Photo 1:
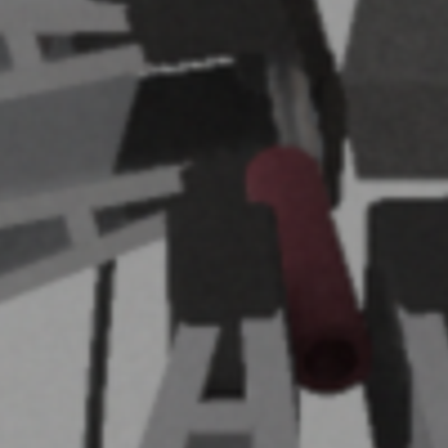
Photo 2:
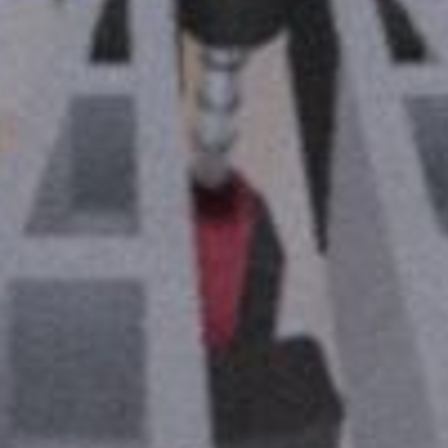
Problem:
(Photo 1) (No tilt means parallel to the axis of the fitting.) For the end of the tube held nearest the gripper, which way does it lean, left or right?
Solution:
right

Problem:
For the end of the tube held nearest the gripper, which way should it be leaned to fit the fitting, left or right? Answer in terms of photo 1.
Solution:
left

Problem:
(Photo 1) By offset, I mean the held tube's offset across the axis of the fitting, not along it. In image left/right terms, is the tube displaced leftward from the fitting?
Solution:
Yes

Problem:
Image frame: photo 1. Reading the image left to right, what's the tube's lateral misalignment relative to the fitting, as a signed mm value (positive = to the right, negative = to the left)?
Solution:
-2.4 mm

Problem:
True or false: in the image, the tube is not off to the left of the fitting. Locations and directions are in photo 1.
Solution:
False
